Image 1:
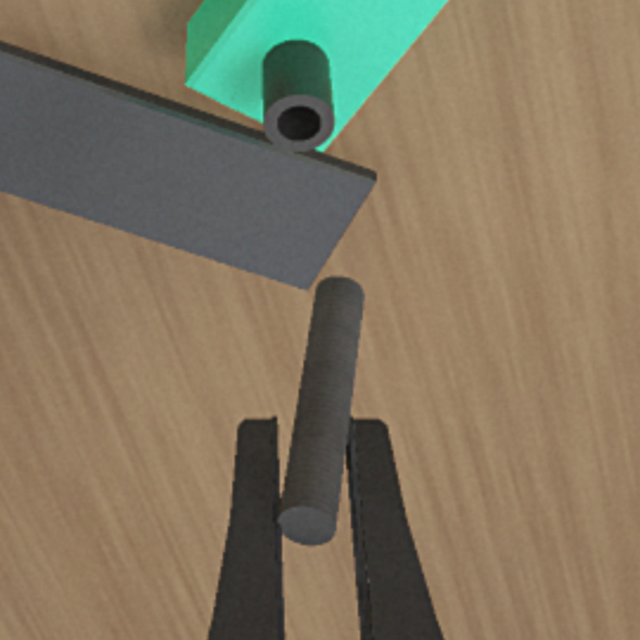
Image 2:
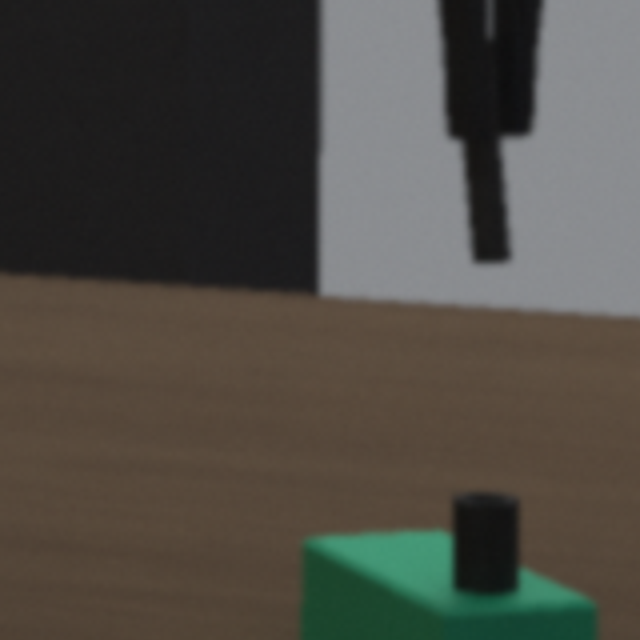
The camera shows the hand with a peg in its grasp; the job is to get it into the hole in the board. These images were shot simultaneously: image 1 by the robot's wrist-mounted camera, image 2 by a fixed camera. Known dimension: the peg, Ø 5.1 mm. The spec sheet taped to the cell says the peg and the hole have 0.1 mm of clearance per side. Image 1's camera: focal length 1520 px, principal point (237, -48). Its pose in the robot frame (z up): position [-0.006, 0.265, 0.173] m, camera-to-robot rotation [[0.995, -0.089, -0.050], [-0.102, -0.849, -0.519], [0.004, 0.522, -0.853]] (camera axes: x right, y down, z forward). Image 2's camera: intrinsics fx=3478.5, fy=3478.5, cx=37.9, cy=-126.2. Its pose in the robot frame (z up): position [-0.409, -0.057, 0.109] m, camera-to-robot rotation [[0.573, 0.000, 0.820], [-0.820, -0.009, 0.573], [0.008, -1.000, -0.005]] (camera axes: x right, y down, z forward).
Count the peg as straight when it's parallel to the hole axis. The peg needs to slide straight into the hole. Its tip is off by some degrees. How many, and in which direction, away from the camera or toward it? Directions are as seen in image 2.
8 degrees, away from the camera.
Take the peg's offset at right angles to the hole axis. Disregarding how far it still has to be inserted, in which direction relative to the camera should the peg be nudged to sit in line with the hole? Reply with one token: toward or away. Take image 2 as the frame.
toward
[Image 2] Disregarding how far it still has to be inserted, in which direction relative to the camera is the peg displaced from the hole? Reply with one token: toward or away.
away
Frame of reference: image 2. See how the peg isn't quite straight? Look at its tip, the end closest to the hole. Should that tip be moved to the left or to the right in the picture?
Left
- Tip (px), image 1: (339, 294)
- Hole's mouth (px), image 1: (299, 123)
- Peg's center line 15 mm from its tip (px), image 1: (324, 405)
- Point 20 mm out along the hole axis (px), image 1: (306, 236)
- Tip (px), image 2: (491, 259)
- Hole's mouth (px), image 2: (486, 498)
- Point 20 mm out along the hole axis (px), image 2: (487, 342)
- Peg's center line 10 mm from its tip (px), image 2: (485, 184)
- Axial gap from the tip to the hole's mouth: 30.3 mm
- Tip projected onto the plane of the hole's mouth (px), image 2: (489, 493)
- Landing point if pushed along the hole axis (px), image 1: (324, 114)
